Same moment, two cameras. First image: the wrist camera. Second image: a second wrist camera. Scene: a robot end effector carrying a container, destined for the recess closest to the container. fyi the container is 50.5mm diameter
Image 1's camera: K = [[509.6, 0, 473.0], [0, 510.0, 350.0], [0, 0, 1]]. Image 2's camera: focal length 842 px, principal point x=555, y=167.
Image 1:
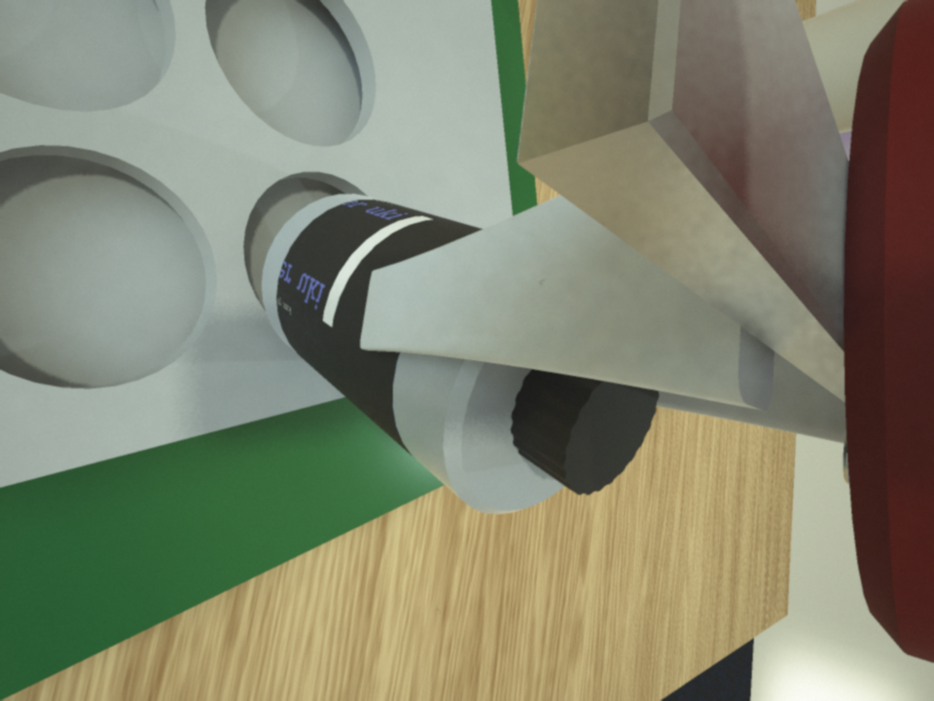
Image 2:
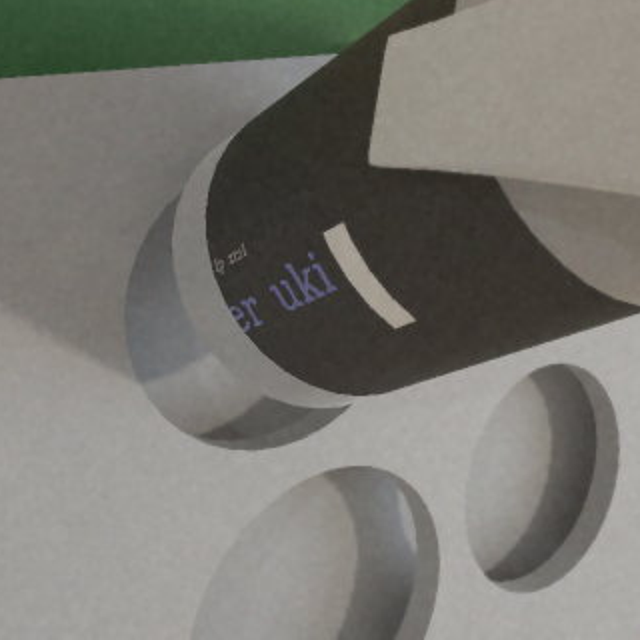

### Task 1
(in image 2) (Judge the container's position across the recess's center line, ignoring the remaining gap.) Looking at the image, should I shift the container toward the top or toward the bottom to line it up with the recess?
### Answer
Shift it toward the bottom of the image.

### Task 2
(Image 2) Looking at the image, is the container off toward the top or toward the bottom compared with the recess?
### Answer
It's off toward the top of the image.
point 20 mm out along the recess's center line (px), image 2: x=341, y=311
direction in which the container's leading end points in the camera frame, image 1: [-0.64, -0.35, 0.69]
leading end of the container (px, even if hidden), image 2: x=311, y=262
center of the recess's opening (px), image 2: x=281, y=298
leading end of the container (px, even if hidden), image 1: x=346, y=280

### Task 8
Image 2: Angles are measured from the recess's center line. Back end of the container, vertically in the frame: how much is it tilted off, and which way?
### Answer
21°, up

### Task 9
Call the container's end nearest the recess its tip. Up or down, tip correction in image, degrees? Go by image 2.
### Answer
Up 21°
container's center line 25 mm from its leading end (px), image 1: x=389, y=304
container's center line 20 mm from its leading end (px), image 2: x=380, y=226
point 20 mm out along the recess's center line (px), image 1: x=368, y=251
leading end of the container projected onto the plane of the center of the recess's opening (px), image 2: x=284, y=258
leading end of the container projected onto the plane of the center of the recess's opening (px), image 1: x=329, y=283
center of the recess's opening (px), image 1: x=330, y=260
